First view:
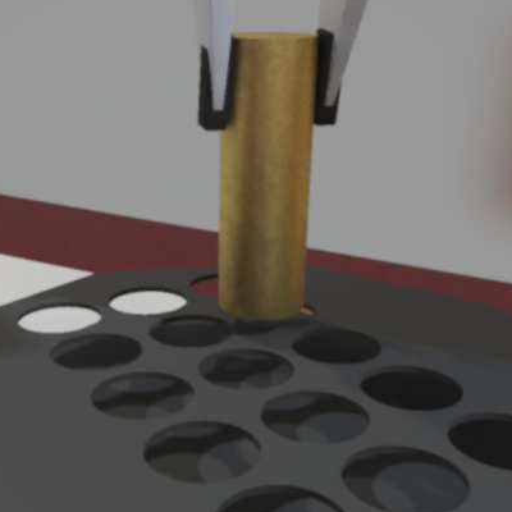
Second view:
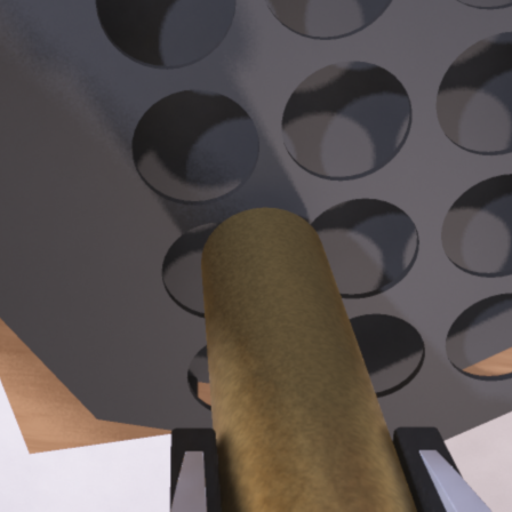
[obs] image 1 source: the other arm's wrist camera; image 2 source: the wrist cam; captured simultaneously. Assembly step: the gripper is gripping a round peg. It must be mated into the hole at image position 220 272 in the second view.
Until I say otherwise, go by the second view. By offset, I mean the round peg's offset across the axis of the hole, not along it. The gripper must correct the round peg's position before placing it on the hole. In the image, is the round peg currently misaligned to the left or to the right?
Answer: To the right
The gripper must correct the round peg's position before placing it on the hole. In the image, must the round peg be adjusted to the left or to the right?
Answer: To the left
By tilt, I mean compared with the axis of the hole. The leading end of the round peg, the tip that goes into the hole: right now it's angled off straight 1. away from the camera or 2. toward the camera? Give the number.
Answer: 1
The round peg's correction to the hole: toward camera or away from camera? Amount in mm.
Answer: Away from camera, 7.1 mm.
